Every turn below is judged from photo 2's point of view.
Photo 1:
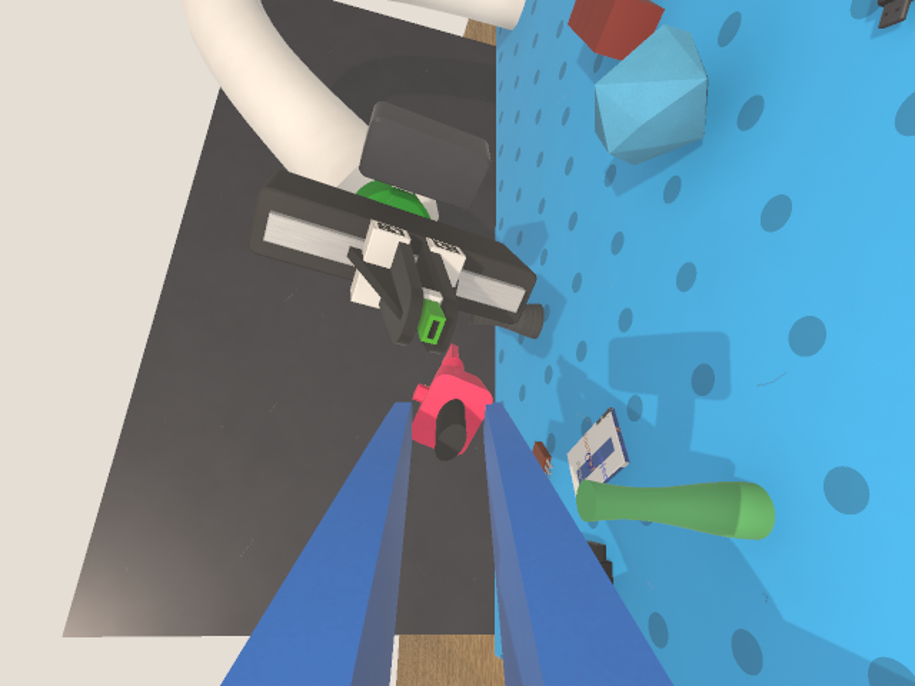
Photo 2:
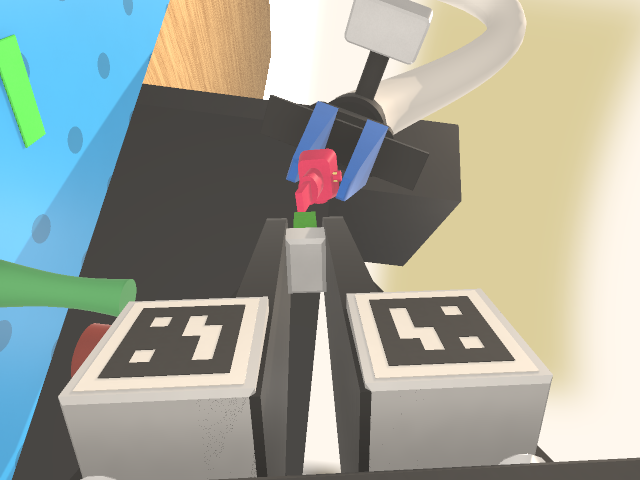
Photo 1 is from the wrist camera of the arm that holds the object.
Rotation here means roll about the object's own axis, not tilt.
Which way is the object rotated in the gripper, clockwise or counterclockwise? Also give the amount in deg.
counterclockwise, 25°

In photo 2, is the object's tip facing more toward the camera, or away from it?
toward

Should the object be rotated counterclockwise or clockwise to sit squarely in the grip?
clockwise
